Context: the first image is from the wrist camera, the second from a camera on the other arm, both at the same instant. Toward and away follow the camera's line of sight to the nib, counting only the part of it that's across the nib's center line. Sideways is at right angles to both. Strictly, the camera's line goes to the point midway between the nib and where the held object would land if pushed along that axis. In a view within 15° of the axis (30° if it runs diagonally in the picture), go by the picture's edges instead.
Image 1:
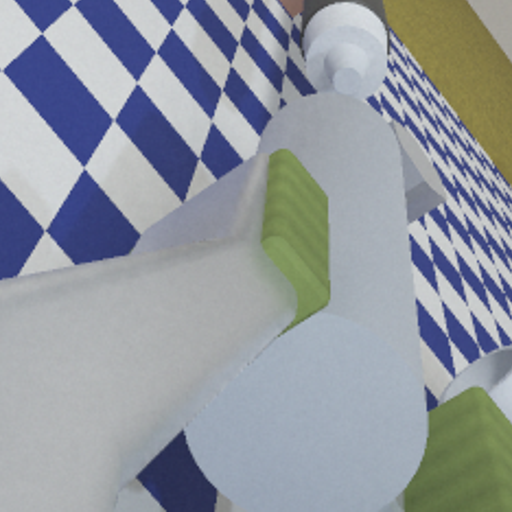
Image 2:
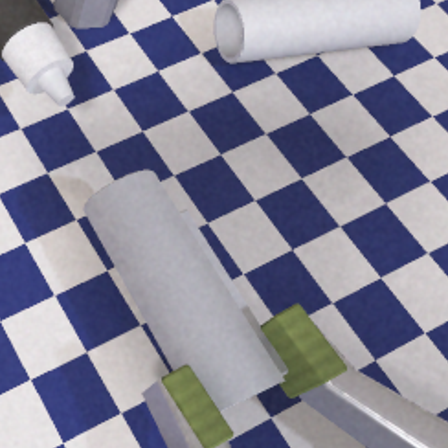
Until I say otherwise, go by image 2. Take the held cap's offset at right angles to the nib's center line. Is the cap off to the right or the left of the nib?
It's off to the left.
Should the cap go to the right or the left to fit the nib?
It should go to the right.
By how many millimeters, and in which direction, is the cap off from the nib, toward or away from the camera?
3.0 mm away from the camera
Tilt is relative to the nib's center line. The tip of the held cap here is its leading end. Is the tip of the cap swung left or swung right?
It's swung right.
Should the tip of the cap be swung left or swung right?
It should be swung left.
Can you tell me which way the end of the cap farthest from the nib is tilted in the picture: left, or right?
Left
